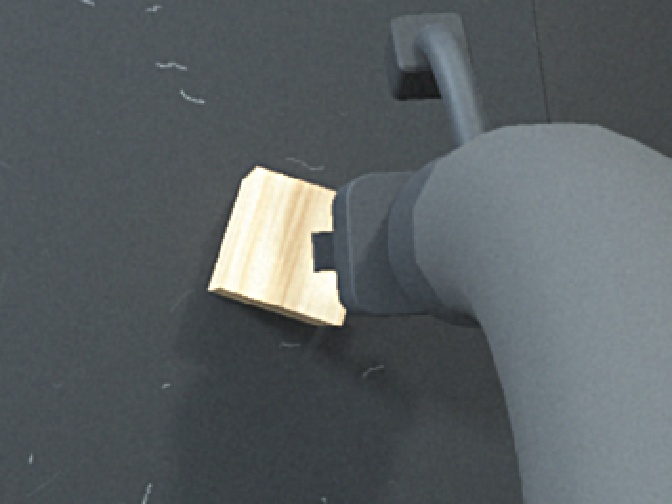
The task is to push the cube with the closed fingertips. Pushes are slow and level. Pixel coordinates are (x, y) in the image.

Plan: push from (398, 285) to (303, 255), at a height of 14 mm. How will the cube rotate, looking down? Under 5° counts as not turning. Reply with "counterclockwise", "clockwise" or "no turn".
no turn
